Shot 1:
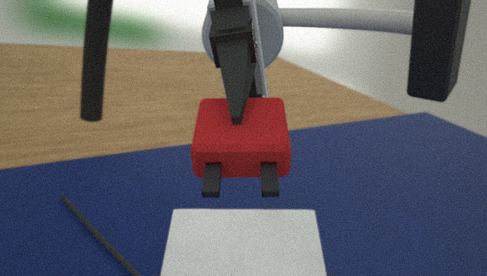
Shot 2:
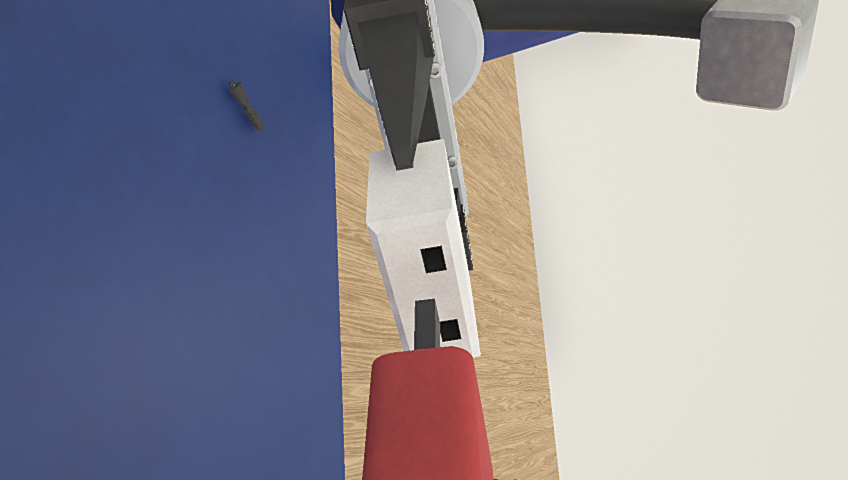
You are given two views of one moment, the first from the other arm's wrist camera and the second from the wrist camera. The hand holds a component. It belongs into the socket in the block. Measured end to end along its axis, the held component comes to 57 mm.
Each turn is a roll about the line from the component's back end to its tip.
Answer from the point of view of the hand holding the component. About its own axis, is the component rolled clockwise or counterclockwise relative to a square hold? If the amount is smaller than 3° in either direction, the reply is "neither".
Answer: Counterclockwise
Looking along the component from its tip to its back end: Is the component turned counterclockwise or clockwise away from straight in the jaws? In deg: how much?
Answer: 8° clockwise
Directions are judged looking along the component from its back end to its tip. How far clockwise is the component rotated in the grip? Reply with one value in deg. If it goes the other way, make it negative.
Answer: -8
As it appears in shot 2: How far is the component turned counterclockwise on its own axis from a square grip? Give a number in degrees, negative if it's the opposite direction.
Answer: +8
